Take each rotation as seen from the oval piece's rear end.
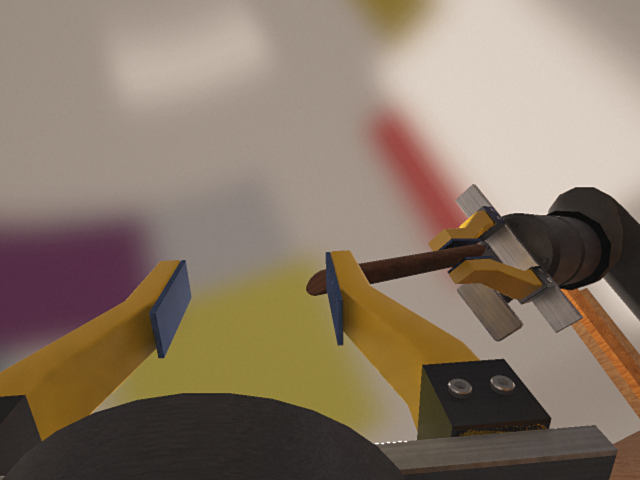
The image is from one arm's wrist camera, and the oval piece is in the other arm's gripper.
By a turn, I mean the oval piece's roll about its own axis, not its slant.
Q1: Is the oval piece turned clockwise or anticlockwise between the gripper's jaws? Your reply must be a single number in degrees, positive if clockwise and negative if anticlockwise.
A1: -15.4
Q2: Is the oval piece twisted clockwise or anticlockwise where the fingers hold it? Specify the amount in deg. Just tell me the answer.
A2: anticlockwise, 15.4°
